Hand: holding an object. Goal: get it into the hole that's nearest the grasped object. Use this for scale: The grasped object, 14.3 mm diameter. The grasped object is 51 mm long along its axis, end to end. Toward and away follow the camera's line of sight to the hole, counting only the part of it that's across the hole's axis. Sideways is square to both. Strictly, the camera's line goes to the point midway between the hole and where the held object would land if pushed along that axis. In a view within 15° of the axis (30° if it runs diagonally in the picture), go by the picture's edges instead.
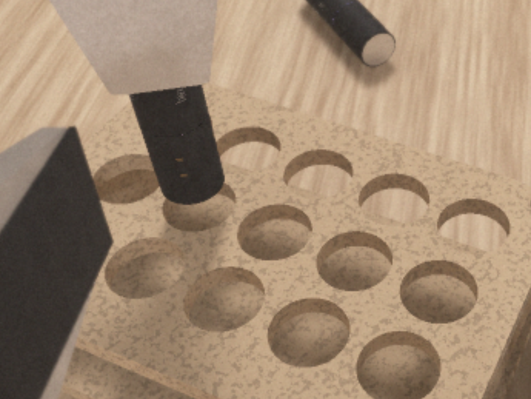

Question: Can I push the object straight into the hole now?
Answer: Yes. It's lined up and straight, so guide it straight in.
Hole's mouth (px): (199, 204)
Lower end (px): (193, 183)
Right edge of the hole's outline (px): (235, 194)
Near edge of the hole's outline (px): (207, 229)
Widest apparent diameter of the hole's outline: 75 px
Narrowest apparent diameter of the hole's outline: 51 px
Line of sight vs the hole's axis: 44 degrees
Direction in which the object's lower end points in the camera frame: [-0.03, 0.67, 0.74]
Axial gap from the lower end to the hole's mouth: 8.0 mm
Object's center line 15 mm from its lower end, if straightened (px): (178, 134)
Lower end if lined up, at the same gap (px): (192, 180)
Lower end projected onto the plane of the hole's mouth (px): (200, 206)
